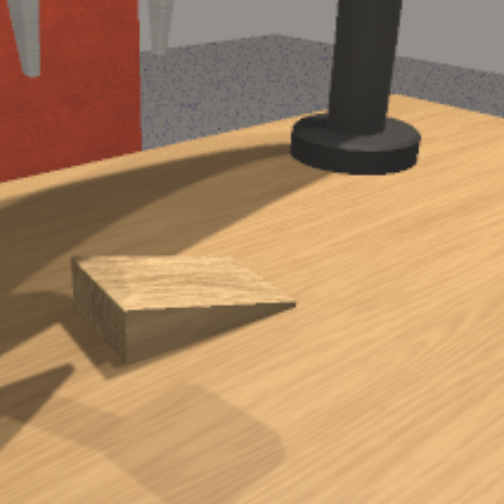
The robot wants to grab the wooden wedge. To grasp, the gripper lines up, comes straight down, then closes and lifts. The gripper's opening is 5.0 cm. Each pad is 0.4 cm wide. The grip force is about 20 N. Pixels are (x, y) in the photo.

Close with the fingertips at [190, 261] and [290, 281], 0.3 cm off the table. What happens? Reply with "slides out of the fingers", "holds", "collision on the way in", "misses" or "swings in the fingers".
slides out of the fingers
